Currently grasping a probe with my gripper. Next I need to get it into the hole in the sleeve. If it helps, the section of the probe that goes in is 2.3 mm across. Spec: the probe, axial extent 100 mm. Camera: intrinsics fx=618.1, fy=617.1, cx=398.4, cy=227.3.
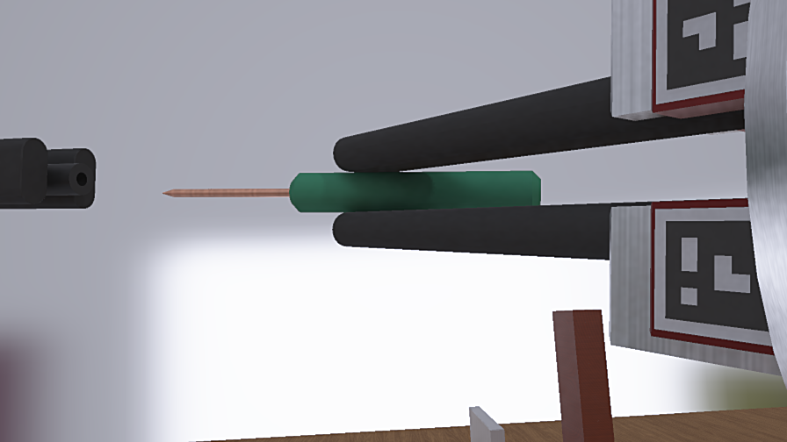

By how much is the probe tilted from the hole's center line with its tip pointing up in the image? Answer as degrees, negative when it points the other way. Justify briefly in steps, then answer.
Tip at (162, 193)
50 mm back along its center line: (339, 192)
If it were straight, that would be at (333, 191)
The difference has a component of 1.9 px down in the image
At about 3.98 px/mm, that's 1.9 / 3.98 = 0.5 mm
Its back end leans asin(0.5 / 50) = 1° that way, so its tip points up in the image
So: +1
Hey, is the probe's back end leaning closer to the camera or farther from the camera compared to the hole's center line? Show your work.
Tip at (162, 193)
50 mm back along its center line: (339, 192)
If it were straight, that would be at (333, 191)
The difference has a component of 7.7 px farther from the camera
At about 1.55 px/mm, that's 7.7 / 1.55 = 5.0 mm
Its back end leans asin(5.0 / 50) = 6° that way, so its tip points closer to the camera
So: farther
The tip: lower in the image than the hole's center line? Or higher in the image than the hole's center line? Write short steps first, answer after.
Tip at (162, 193), hole at (81, 179)
Gap along the axis ≈ 27.5 mm
Pushed straight in, it lands at (81, 194)
Its miss has a component of 15.0 px down in the image
Scale that way ≈ 3.52 px/mm
Offset = 15.0 / 3.52 = 4.3 mm
So: lower
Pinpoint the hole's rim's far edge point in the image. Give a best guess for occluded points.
(87, 179)
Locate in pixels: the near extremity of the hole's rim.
(76, 179)
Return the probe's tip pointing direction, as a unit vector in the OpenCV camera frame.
[-0.98, -0.01, 0.20]
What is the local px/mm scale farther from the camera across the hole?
2.7
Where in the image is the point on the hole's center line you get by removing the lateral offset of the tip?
(163, 177)
